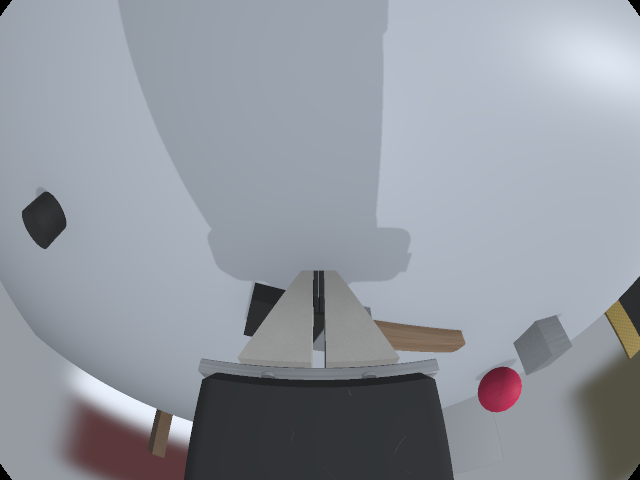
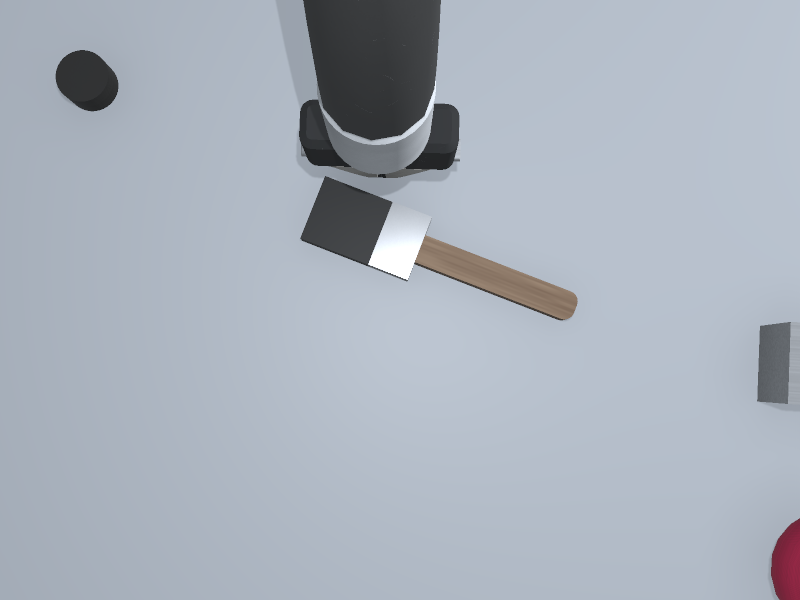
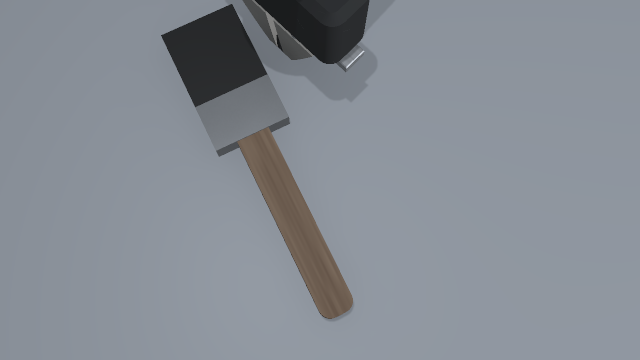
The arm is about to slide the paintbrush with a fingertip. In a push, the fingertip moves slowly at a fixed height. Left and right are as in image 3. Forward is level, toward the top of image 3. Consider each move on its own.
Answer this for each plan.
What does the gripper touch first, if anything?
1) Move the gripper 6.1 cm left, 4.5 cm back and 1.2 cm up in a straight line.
The paintbrush
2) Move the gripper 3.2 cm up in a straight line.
Nothing
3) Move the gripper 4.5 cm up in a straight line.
Nothing
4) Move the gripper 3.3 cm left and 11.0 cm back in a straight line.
The paintbrush
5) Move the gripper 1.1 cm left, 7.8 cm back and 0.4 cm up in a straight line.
The paintbrush
